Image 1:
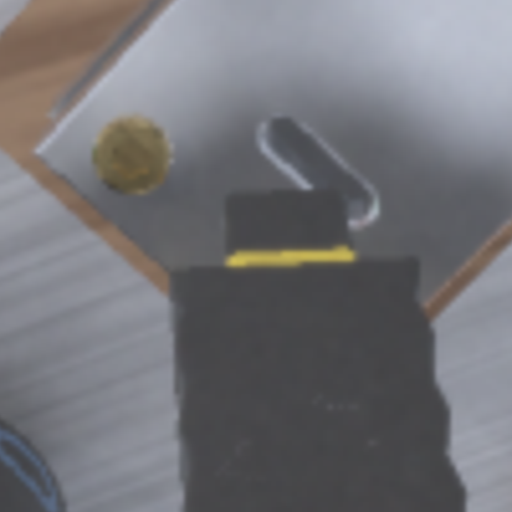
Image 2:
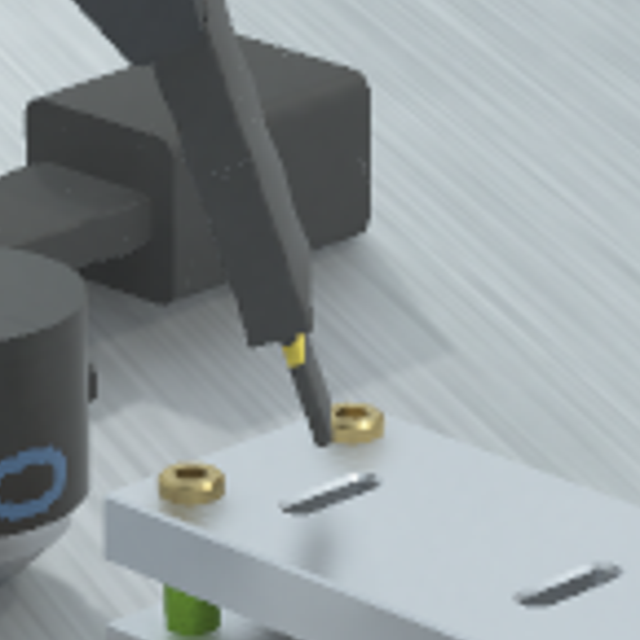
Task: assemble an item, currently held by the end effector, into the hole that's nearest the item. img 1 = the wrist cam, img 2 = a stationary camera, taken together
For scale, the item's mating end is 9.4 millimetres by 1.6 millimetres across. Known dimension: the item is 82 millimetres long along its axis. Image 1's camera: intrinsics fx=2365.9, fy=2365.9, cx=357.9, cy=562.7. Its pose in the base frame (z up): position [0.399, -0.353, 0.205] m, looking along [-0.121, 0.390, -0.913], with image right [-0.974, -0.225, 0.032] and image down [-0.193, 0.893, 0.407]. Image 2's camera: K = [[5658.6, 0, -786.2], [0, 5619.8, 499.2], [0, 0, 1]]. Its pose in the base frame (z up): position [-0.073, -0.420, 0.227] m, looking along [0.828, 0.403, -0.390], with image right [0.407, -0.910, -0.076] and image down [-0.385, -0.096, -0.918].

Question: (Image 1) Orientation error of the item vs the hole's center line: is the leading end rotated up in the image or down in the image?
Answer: up
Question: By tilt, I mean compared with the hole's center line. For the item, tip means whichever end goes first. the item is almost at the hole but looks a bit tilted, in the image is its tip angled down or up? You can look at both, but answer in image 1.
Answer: its tip is angled up.
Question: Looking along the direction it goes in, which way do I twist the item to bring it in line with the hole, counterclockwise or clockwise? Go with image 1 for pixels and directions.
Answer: Twist it 44.8° clockwise.
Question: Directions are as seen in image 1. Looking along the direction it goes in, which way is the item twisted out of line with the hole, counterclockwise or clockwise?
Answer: It's twisted 44.8° counterclockwise out of line.
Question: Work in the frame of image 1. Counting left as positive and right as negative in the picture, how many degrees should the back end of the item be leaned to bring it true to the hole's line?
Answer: 3.5°
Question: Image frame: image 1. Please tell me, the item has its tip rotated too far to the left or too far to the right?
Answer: Too far to the left.
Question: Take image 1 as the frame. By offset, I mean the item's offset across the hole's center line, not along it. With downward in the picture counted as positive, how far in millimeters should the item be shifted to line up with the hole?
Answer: -0.7 mm
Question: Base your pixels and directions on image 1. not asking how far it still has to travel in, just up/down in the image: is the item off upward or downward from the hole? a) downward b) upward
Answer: a
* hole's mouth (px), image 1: x=319, y=170
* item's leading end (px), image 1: x=283, y=198
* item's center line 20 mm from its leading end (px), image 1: x=302, y=351
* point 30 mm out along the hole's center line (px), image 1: x=327, y=286
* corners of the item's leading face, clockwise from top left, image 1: x=225, y=192, x=340, y=187, x=340, y=204, x=226, y=209
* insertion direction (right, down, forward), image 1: [-0.03, -0.41, 0.91]
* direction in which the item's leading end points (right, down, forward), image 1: [-0.09, -0.65, 0.75]
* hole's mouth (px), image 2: x=331, y=493
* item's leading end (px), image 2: x=323, y=424
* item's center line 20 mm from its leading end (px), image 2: x=257, y=230
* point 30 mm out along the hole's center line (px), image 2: x=331, y=179
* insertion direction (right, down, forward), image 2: [0.08, 0.92, 0.39]
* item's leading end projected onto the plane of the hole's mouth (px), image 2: x=323, y=481
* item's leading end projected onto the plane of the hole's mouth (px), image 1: x=283, y=179
